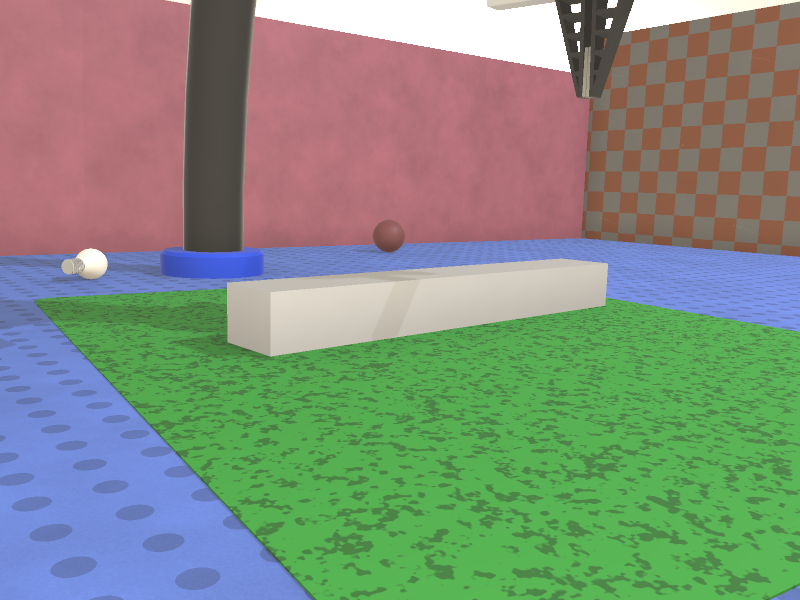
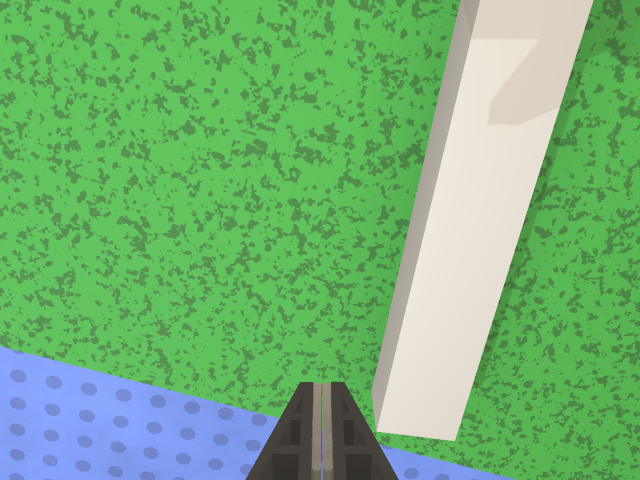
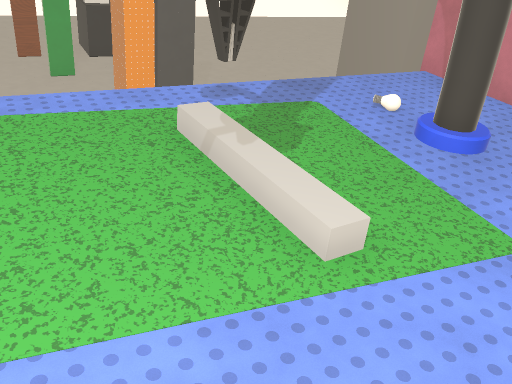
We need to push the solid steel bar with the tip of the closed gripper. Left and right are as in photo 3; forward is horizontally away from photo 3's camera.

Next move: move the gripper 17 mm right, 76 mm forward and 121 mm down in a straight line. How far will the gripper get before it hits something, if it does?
About 121 mm
